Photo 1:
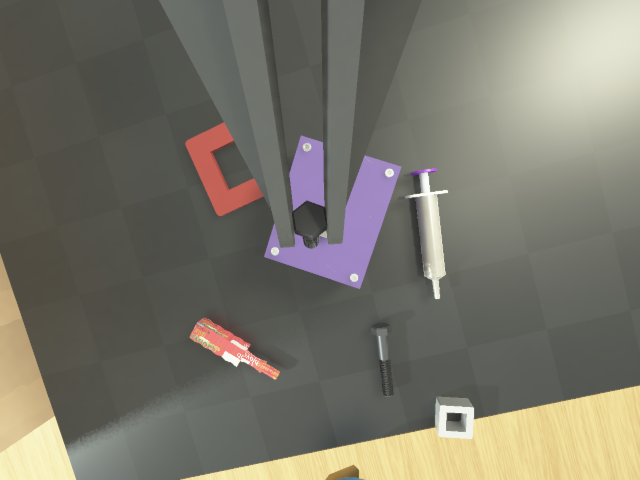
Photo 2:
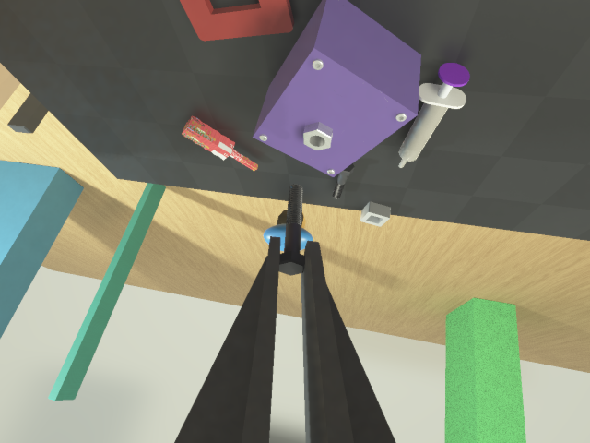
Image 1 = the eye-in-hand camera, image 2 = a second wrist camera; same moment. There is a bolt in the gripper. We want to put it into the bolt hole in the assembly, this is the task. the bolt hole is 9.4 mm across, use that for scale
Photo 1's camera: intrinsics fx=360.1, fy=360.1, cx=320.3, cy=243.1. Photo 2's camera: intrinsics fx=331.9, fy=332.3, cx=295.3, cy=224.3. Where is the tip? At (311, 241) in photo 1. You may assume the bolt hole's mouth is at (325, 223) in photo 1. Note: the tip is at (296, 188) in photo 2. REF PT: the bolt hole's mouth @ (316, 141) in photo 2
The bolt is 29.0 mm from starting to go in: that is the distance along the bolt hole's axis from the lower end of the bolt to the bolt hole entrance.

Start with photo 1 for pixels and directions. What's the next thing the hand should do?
Tilt the bolt's back end 6.1 degrees to the left and 13.7 degrees toward the bottom of the picture, pivoting on its tip. Move the bolt 0.005 m to the right and 0.008 m toward the top of the picture. Then guide it straight in.
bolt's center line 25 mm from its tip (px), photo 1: (310, 232)
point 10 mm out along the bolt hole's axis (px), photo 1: (324, 224)
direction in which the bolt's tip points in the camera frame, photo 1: [-0.02, 0.15, 0.99]
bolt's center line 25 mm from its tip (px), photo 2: (293, 224)
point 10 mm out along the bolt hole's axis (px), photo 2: (313, 155)
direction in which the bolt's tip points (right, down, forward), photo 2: [0.05, -0.79, 0.61]
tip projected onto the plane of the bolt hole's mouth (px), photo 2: (305, 147)
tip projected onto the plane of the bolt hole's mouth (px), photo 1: (317, 237)
